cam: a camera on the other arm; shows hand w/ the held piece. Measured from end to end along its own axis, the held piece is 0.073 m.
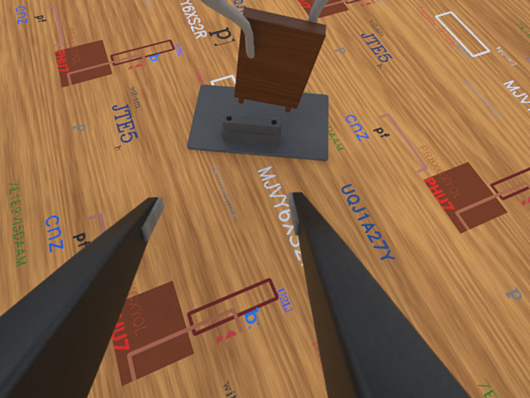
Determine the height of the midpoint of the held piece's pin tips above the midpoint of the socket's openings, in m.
0.014 m
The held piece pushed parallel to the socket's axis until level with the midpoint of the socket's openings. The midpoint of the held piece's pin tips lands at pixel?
(264, 118)
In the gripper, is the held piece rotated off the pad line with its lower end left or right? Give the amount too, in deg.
left, 11°
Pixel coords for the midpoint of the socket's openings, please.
(251, 120)
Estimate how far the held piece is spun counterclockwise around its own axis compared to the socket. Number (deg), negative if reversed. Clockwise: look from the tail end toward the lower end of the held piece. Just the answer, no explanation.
-1
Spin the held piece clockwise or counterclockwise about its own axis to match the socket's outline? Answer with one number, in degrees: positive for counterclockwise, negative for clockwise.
1
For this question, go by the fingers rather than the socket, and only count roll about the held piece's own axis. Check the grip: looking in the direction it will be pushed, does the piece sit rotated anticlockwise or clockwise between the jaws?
It sits rotated clockwise between the jaws.
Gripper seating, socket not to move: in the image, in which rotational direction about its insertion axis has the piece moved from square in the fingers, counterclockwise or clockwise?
Clockwise
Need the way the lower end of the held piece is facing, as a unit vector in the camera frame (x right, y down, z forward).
[-0.16, 0.37, 0.92]
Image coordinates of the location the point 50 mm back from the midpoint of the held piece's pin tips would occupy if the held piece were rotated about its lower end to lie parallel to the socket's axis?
(266, 51)
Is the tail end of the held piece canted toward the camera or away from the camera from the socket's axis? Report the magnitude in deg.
toward, 2°
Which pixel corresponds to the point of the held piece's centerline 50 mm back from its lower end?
(277, 53)
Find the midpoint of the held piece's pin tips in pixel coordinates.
(264, 106)
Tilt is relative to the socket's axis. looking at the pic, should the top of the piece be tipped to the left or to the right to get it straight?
left
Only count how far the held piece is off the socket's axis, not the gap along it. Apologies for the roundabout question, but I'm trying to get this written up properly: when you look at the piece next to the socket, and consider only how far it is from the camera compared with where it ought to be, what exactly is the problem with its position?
It's too far from the camera
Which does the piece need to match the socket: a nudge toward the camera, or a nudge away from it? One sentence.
It needs a nudge toward the camera.
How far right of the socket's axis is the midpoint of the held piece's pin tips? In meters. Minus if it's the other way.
0.010
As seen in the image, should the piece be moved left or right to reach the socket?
Left
